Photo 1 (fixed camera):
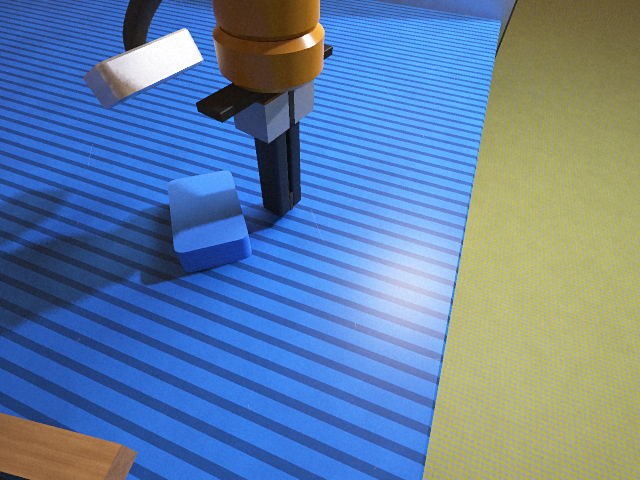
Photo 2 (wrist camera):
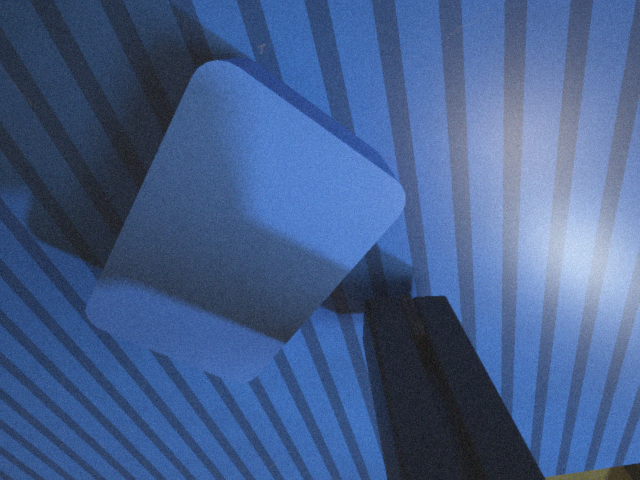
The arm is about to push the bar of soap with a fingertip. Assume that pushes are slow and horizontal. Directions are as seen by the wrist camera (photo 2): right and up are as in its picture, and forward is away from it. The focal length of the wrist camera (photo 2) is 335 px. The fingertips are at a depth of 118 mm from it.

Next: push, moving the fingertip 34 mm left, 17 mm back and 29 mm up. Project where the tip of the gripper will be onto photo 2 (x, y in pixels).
(304, 234)

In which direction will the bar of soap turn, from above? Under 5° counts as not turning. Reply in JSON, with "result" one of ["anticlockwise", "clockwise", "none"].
{"result": "anticlockwise"}
